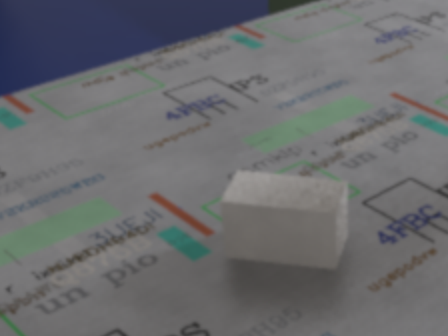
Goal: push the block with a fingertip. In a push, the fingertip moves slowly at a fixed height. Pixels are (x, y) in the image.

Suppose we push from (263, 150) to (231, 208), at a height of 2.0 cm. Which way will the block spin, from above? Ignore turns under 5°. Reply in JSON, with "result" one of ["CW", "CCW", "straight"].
{"result": "CCW"}
